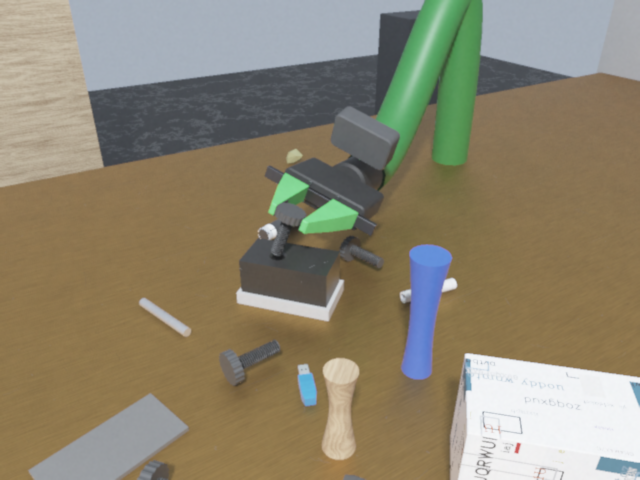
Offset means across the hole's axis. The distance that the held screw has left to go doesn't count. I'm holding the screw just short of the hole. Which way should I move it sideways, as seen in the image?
Right.
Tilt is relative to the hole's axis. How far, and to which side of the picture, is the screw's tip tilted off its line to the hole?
19° to the left
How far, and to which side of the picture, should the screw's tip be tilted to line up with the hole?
19° to the right
